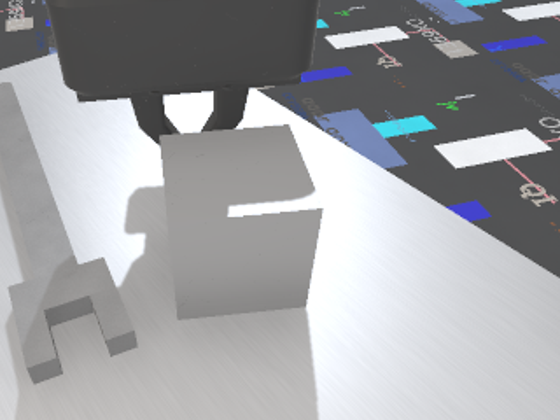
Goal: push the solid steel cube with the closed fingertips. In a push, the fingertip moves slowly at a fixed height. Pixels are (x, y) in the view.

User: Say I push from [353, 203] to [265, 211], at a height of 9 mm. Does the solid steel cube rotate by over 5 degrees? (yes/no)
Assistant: yes
